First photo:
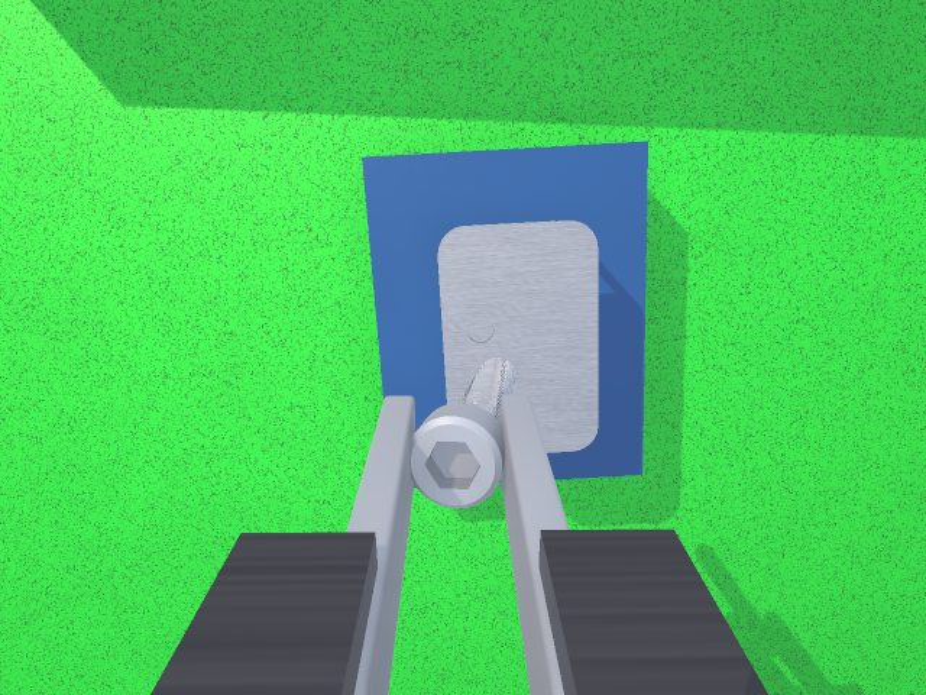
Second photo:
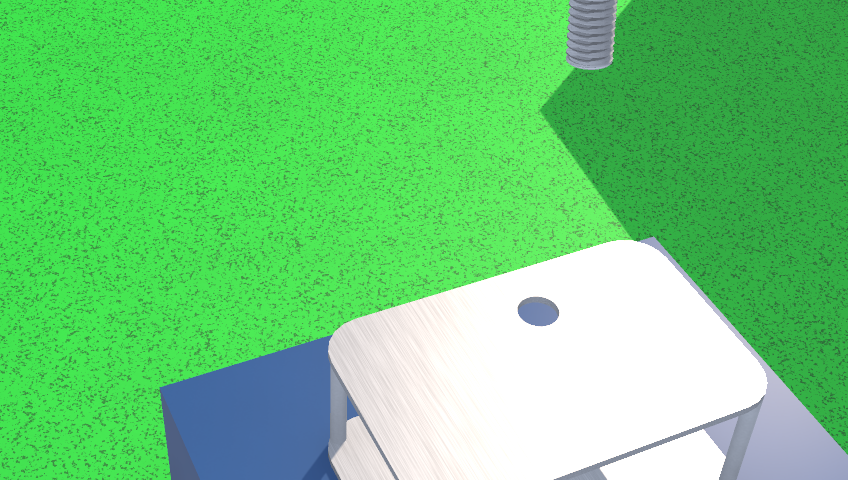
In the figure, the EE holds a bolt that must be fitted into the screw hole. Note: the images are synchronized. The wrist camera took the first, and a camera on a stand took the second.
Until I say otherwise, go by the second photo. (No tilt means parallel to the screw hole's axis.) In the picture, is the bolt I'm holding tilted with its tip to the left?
No
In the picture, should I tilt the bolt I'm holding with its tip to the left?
Yes
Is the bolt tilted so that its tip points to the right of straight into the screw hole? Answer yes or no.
yes
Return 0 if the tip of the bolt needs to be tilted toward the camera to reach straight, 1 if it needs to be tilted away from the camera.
1
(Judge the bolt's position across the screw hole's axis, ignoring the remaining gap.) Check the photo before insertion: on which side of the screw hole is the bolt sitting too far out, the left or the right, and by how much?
The right, 3.1 mm
